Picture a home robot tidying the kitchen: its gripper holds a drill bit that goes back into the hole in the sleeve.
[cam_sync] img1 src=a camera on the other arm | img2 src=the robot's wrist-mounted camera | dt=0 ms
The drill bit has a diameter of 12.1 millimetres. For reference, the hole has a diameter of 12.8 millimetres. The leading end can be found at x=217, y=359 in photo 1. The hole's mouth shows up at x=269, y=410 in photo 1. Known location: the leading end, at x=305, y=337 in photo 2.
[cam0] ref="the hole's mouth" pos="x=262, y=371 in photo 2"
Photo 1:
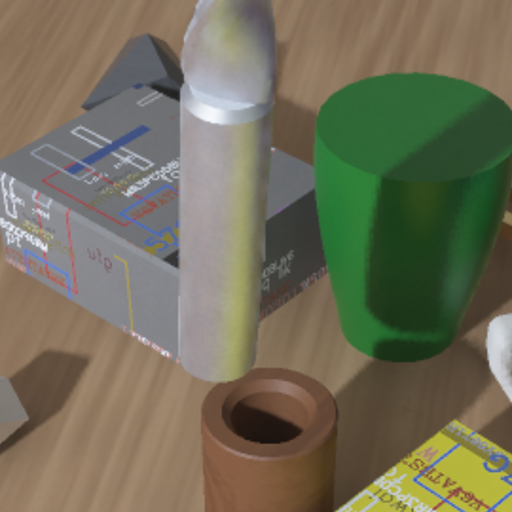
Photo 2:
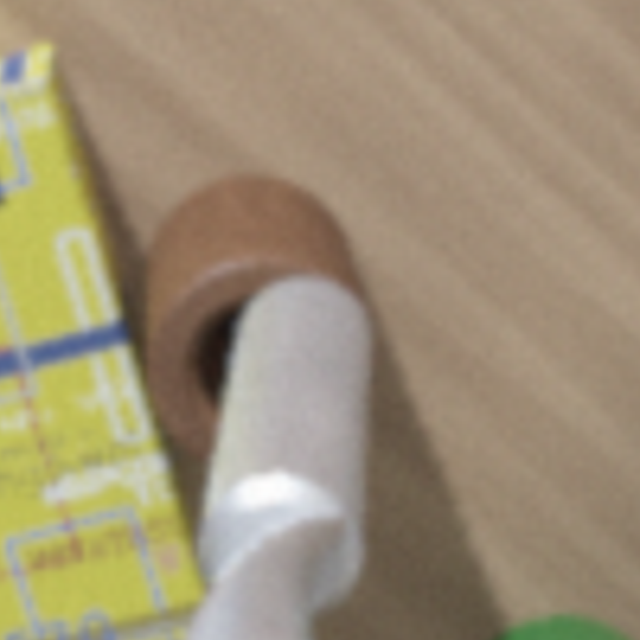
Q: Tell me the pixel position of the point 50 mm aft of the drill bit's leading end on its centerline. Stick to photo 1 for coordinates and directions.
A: x=228, y=74

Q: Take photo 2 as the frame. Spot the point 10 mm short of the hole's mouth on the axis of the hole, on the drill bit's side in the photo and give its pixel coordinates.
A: x=267, y=409

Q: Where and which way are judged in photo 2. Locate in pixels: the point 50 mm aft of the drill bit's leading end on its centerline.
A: x=277, y=570

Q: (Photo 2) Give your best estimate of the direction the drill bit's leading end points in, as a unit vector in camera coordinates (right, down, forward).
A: [0.08, -0.50, 0.86]

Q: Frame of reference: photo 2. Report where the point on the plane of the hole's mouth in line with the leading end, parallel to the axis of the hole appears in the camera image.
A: x=298, y=296

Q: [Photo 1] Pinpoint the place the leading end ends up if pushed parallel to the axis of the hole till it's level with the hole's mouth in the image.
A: x=219, y=414

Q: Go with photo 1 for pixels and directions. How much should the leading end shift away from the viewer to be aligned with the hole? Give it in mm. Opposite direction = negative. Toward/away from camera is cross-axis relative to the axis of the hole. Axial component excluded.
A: 0.7

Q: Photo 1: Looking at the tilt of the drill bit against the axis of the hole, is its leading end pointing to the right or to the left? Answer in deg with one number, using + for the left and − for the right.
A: 3

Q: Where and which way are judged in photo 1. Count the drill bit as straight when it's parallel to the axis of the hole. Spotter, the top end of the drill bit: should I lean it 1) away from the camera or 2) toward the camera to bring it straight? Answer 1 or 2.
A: 1
